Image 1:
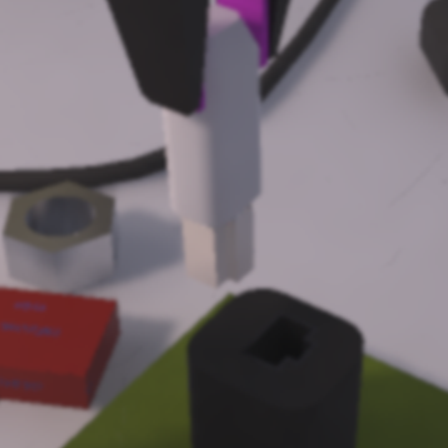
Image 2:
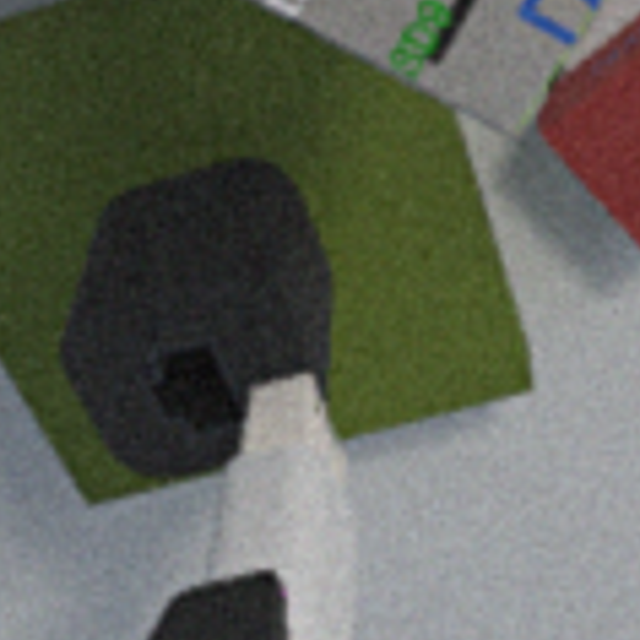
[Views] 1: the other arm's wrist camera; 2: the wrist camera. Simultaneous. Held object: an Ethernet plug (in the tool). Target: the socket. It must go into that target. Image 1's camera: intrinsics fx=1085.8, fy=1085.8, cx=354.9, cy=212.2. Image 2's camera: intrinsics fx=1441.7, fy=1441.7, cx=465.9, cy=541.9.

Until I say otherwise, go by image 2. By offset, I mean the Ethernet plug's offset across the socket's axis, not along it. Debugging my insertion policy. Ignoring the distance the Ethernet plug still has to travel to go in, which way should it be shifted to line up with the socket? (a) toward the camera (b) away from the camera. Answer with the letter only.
b
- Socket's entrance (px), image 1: [279, 340]
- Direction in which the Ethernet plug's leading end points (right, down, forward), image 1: [-0.03, 0.78, 0.62]
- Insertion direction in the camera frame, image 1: [-0.06, 0.80, 0.59]
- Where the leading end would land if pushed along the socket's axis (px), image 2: [304, 364]
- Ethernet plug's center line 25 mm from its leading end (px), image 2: [284, 563]
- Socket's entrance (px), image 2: [200, 389]
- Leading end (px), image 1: [221, 265]
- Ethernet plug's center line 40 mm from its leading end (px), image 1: [210, 74]
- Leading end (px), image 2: [299, 421]
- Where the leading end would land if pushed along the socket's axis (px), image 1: [222, 312]
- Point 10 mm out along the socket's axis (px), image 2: [192, 440]
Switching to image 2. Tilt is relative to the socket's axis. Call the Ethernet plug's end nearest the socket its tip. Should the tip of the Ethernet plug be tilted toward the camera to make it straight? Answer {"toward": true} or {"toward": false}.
{"toward": true}
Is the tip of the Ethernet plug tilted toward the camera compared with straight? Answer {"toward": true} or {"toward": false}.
{"toward": false}
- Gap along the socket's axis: 11 mm
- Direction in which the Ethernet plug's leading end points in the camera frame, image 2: [-0.03, -0.62, 0.78]
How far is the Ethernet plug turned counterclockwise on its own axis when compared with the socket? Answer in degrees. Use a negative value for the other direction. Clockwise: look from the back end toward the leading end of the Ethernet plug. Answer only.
0.0
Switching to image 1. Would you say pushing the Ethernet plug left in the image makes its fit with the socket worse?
Yes
